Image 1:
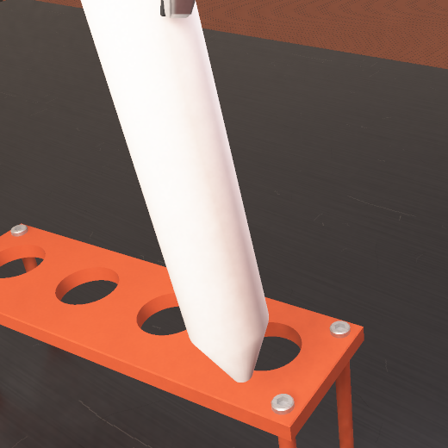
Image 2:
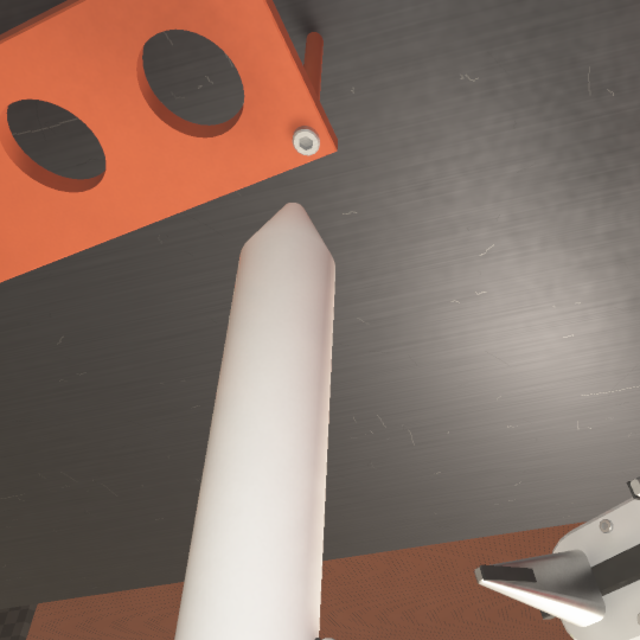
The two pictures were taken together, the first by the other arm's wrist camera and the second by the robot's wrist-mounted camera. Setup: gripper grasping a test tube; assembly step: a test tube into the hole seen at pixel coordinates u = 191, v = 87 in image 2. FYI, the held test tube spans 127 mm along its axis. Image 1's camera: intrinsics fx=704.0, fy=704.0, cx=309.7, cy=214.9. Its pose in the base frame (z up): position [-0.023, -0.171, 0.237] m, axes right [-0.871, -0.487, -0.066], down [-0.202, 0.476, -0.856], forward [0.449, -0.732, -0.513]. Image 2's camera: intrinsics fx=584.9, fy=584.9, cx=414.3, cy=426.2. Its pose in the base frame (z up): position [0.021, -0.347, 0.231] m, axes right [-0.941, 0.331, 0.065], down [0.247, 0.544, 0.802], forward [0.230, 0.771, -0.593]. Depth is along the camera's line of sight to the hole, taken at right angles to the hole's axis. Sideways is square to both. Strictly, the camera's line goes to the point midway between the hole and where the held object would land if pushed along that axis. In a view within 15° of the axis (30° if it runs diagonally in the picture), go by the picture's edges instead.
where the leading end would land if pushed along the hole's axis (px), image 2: (297, 175)
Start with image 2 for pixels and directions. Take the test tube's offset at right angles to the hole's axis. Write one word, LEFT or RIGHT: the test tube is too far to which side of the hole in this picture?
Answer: RIGHT
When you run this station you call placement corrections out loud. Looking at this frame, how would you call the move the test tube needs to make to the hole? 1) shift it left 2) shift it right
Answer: 1
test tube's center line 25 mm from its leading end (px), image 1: (223, 303)
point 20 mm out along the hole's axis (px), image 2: (175, 133)
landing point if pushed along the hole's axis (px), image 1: (249, 416)
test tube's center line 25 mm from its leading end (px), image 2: (285, 288)
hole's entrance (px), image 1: (265, 345)
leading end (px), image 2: (294, 211)
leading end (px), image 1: (243, 375)
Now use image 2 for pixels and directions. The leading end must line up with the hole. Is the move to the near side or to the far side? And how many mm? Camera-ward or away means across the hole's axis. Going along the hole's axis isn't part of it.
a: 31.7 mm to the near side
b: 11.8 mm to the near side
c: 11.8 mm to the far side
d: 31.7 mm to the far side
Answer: b
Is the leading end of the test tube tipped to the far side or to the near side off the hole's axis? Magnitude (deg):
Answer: 5 degrees to the near side
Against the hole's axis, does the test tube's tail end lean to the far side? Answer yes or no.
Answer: yes
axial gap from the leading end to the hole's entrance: 15.5 mm
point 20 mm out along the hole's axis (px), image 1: (259, 294)
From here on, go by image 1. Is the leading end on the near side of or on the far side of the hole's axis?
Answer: near side
